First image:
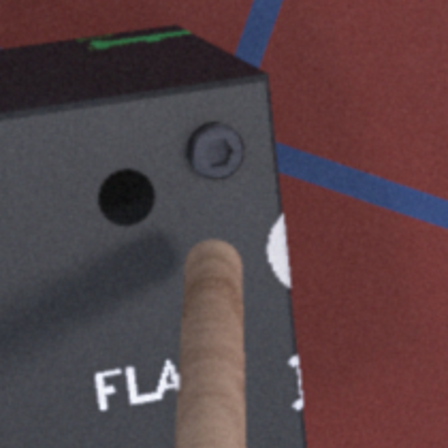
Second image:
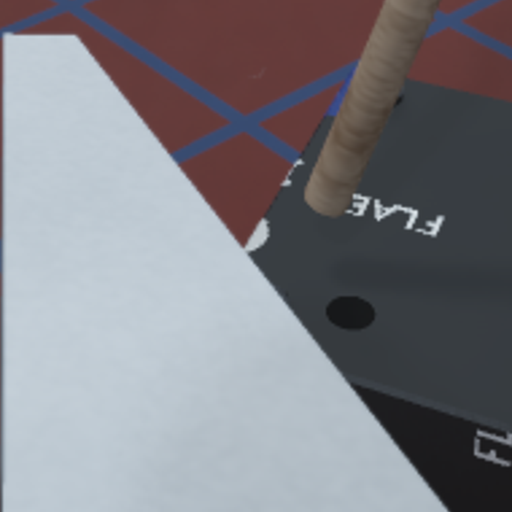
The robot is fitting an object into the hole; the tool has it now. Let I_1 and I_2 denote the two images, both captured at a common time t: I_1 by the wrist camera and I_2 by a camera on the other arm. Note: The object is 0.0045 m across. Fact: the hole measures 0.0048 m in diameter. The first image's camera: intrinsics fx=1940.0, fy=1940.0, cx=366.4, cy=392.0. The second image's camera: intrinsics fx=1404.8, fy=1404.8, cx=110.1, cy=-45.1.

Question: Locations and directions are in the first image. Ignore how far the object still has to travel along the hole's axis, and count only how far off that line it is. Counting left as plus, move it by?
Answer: 4.8 mm
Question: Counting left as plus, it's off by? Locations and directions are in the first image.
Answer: -4.8 mm
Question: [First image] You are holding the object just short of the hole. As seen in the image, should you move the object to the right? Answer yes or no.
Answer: No
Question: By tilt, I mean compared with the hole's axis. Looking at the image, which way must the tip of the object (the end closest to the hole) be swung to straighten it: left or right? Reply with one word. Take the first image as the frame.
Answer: left
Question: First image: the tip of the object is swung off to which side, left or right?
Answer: right
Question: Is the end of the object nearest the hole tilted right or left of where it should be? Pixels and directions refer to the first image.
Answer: right
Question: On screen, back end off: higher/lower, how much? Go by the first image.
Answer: Lower, 5°
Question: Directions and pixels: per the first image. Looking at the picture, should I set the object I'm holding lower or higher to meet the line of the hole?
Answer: higher
